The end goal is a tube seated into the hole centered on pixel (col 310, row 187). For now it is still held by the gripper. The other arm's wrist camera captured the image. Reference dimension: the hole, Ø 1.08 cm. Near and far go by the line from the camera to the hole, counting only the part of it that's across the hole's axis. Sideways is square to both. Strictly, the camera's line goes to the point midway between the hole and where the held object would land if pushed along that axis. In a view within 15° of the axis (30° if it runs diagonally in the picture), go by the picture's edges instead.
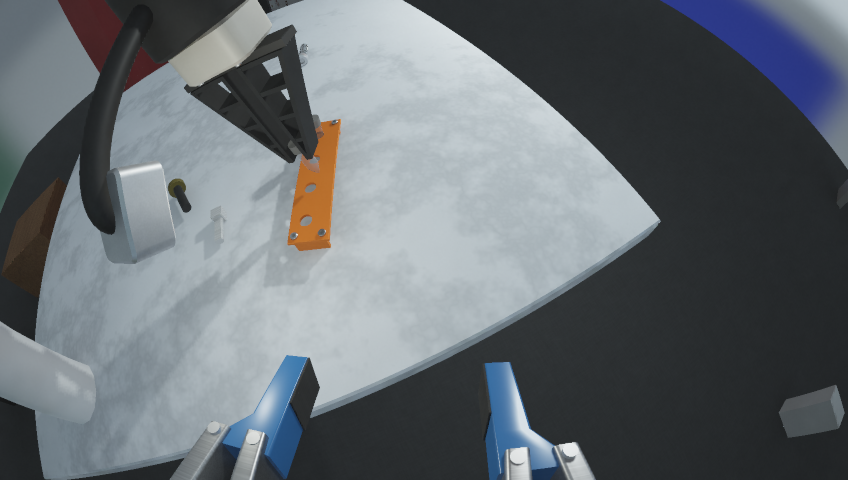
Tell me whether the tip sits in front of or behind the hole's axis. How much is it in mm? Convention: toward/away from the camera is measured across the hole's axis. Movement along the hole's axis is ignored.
2 mm behind
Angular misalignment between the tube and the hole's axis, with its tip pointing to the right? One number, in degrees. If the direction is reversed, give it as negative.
11
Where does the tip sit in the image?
(318, 171)
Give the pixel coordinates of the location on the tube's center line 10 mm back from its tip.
(312, 164)
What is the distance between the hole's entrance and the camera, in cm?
27.7 cm
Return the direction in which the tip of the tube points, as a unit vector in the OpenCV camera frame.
[0.25, 0.45, 0.86]
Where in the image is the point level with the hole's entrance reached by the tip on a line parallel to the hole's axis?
(321, 179)
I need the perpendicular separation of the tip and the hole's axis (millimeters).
12
